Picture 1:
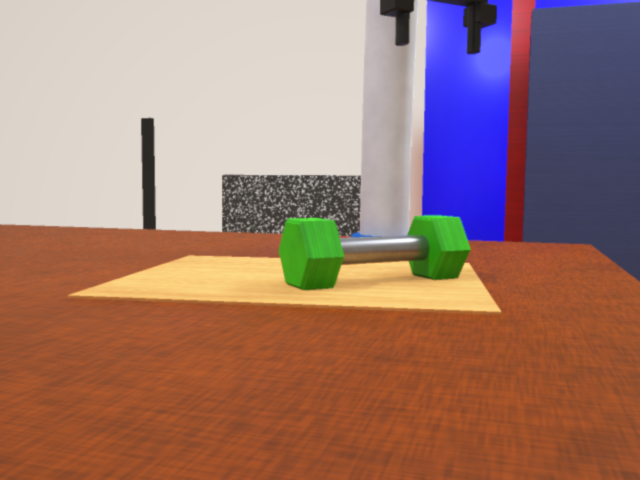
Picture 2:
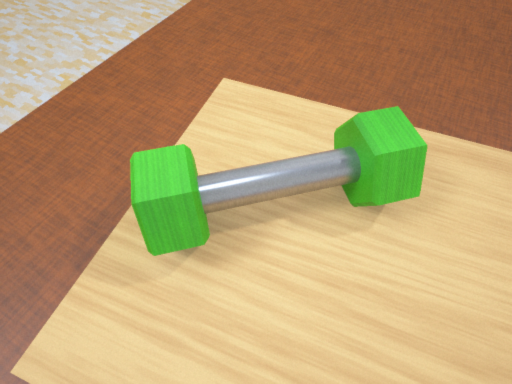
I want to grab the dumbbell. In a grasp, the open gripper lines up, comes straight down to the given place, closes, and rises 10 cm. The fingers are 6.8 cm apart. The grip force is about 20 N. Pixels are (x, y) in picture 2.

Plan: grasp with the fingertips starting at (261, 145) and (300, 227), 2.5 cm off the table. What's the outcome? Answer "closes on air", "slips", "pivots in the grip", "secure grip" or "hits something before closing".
secure grip
